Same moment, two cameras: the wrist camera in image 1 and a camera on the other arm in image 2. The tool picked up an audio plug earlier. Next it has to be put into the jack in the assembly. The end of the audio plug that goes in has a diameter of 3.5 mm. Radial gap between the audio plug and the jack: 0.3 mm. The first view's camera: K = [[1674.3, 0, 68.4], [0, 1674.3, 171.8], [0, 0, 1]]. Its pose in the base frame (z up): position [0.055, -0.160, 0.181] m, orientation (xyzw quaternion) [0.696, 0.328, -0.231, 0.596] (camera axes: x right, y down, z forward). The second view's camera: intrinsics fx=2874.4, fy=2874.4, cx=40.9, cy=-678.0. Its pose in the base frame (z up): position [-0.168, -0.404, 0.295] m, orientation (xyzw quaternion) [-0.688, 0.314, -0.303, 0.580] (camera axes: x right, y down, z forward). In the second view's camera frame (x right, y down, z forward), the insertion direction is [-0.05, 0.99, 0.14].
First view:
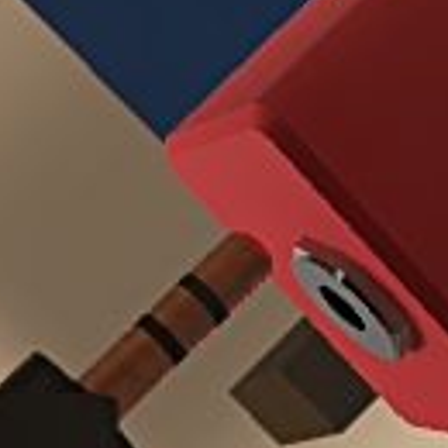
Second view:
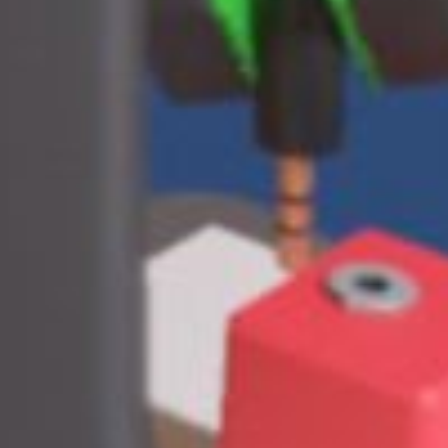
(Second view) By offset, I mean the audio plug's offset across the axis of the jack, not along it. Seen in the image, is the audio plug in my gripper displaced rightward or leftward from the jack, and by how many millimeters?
Leftward, 8.4 mm

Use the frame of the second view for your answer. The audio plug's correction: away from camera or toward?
Away from the camera.

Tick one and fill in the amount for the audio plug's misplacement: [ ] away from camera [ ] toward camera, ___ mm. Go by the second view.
Toward camera, 3.8 mm
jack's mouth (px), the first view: [342, 307]
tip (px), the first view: [257, 246]
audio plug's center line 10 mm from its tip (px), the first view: [138, 361]
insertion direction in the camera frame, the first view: [0.71, -0.68, 0.18]
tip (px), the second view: [291, 267]
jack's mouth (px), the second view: [371, 284]
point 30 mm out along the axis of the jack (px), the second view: [392, 10]
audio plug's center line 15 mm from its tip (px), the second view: [298, 130]
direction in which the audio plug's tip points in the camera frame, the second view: [-0.03, 0.99, 0.15]
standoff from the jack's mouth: 2.7 mm
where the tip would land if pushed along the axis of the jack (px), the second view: [289, 292]
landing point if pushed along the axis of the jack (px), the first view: [288, 216]

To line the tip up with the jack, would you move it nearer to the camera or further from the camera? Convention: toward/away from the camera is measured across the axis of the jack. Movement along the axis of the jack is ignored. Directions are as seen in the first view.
further
